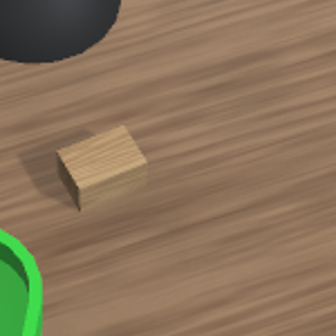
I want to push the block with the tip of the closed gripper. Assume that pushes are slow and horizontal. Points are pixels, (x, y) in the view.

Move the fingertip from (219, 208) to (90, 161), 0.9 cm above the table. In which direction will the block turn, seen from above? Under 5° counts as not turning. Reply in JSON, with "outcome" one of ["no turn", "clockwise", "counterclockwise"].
{"outcome": "counterclockwise"}
